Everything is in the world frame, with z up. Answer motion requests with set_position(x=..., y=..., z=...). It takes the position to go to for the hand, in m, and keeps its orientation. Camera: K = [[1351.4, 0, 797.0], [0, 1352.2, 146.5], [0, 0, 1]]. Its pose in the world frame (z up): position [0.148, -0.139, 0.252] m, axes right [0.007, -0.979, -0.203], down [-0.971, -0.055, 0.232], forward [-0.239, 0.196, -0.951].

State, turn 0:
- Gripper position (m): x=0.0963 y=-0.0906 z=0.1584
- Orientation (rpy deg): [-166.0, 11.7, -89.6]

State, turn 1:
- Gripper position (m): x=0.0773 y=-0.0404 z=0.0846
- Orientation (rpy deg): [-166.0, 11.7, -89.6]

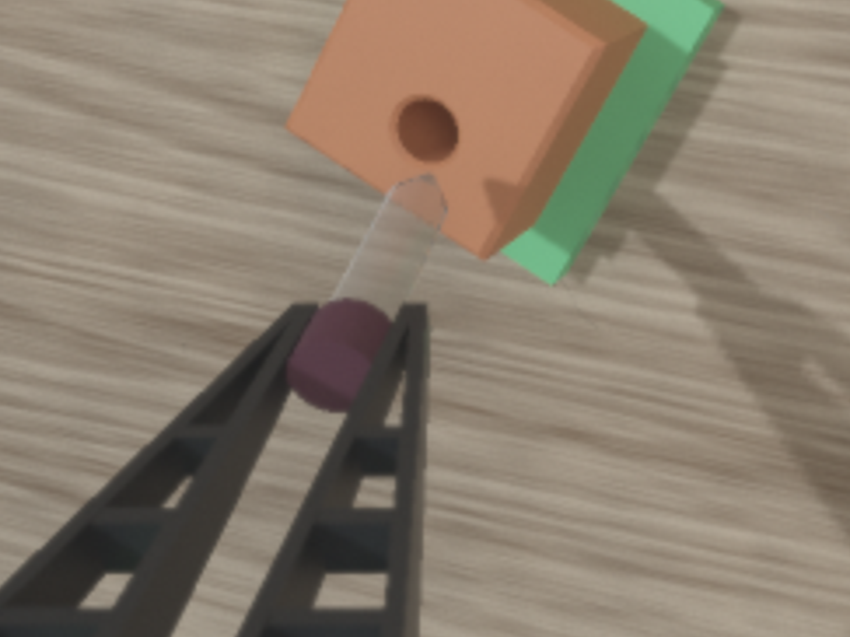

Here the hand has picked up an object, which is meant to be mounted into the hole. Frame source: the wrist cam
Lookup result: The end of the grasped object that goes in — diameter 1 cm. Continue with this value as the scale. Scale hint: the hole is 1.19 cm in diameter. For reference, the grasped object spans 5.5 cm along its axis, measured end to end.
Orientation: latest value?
[-166.0, 11.7, -89.6]

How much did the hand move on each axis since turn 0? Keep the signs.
x=-0.0190 y=0.0502 z=-0.0738

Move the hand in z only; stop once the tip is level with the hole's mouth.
set_position(x=0.0773, y=-0.0404, z=0.0721)
